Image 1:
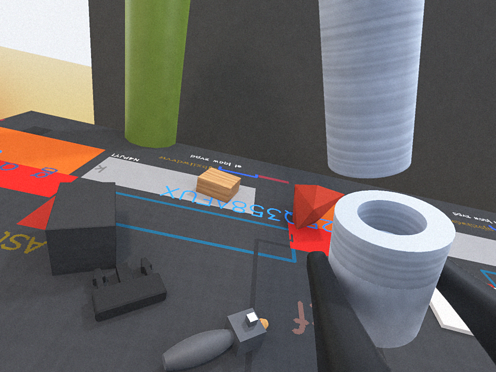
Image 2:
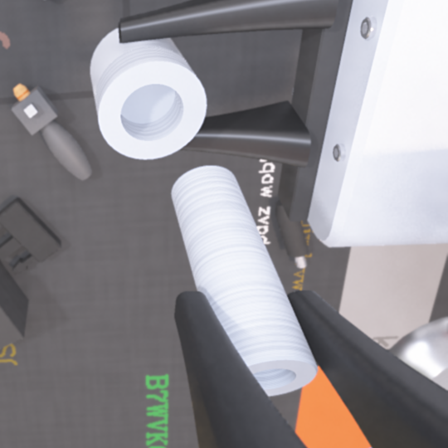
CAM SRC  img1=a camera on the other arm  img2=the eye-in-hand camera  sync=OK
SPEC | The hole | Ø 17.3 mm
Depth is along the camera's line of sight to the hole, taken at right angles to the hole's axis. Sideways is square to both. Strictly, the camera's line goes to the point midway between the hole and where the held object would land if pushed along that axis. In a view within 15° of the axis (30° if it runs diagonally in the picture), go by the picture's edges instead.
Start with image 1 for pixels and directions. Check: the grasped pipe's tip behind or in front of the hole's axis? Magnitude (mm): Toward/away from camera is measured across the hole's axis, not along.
In front, 14.1 mm

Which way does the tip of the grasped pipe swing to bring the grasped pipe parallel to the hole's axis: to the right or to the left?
Left

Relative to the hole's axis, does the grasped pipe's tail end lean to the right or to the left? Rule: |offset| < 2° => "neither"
Left
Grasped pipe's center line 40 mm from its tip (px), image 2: (254, 334)
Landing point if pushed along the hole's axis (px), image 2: (185, 149)
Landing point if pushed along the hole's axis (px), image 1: (353, 238)
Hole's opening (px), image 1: (390, 215)
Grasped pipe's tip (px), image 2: (203, 189)
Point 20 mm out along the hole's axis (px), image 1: (407, 145)

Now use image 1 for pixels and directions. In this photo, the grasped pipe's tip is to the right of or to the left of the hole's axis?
Left

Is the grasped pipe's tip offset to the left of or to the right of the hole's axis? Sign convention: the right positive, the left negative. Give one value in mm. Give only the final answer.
-7.4
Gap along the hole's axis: 20.2 mm
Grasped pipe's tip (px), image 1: (367, 161)
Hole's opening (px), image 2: (151, 113)
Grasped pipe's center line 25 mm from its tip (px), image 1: (368, 27)

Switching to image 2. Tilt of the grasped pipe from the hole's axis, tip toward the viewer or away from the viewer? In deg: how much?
Toward, 7.6°

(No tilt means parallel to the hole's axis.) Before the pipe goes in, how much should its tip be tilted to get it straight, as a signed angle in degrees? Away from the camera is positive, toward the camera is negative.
+7.6°
